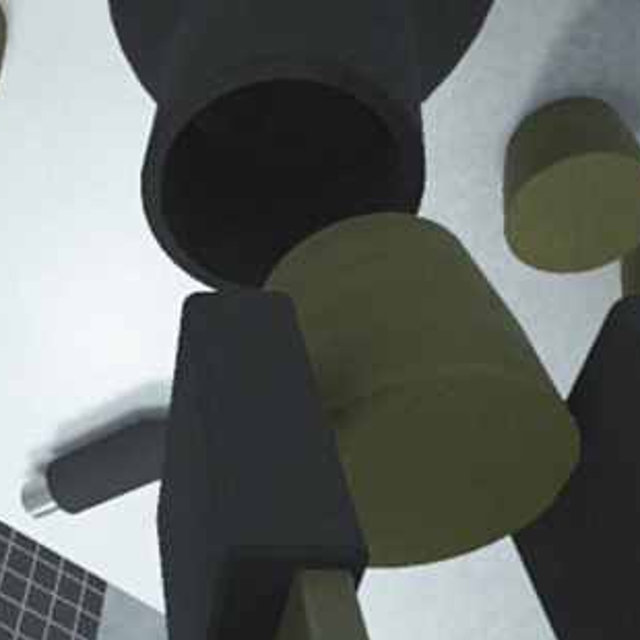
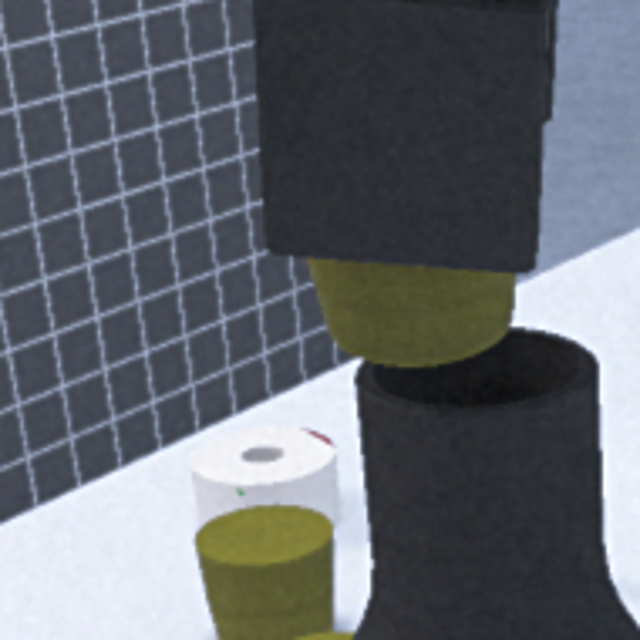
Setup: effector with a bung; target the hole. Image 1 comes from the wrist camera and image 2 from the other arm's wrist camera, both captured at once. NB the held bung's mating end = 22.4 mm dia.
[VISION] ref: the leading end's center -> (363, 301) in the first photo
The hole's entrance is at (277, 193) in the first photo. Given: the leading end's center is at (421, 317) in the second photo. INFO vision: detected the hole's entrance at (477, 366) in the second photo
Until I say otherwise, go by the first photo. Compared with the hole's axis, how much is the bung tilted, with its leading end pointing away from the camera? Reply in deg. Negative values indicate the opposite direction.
-2
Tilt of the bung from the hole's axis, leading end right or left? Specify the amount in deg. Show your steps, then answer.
Leading end at (363, 301)
20 mm back along its center line: (411, 460)
If it were straight, that would be at (364, 456)
The difference has a component of 47.5 px right
At about 13.02 px/mm, that's 47.5 / 13.02 = 3.6 mm
Its tail end leans asin(3.6 / 20) = 10° that way, so its leading end points left
So: Left, 10°
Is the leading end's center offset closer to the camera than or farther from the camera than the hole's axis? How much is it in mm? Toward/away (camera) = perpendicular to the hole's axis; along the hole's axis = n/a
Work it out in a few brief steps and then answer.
The first photo: leading end at (363, 301), hole at (277, 193)
The second photo: leading end at (421, 317), hole at (477, 366)
Let g be the gap along the axis, d the offset away from the first photo's camera, and s the offset to the right in the first photo
s ≈ 8.2 mm
In the first photo it looks 9.6 mm out along the axis: 0.54 g + 0.84 d - 0.06 s = 9.6
In the second photo it looks 5.5 mm out along the axis: 0.93 g - 0.03 d - 0.36 s = 5.5
Solving: g = 9.3 mm, d = 6.0 mm
So: Farther, 6.0 mm
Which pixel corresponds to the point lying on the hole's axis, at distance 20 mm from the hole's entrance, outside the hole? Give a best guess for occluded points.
(266, 325)
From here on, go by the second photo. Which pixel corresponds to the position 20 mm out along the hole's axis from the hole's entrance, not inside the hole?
(465, 191)
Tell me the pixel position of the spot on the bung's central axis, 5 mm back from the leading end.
(416, 275)
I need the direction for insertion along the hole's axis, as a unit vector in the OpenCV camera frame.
[0.00, 0.88, 0.47]
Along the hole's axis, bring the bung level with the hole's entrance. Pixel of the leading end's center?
(427, 398)
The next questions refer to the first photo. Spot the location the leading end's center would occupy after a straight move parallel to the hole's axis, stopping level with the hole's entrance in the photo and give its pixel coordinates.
(362, 243)
